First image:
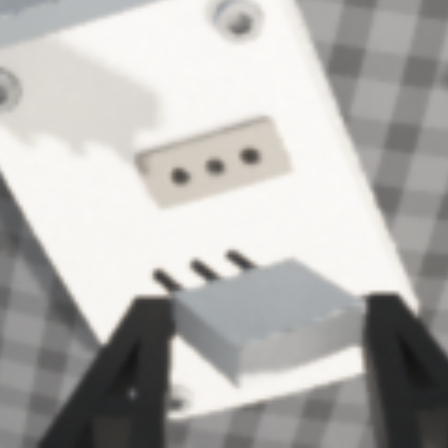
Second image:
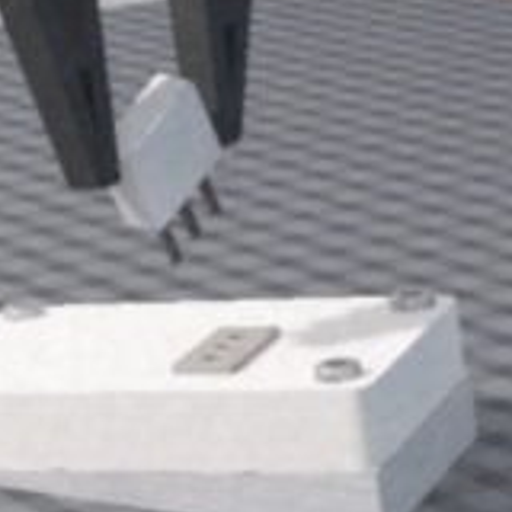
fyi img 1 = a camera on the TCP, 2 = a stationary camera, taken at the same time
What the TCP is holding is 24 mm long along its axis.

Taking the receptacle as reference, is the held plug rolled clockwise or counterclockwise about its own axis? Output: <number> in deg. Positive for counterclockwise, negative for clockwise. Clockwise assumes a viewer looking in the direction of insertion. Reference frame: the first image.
-21
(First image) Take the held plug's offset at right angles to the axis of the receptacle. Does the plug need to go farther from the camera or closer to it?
Closer to the camera, by 5.1 mm.
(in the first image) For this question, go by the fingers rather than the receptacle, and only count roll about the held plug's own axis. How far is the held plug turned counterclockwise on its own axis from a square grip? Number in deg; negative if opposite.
3
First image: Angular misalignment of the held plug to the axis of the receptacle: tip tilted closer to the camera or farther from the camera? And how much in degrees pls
13° farther
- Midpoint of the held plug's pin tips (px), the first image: [194, 264]
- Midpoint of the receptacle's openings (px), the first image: [214, 167]
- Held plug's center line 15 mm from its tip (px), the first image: [258, 312]
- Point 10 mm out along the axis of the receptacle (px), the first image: [213, 209]
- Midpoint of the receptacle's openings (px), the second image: [225, 345]
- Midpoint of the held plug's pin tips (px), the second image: [195, 235]
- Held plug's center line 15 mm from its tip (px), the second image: [163, 162]
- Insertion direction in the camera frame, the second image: [0.17, 0.96, 0.22]
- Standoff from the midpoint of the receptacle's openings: 15.6 mm
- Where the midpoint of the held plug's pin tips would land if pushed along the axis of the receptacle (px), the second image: [209, 338]
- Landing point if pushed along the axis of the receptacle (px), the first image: [197, 196]
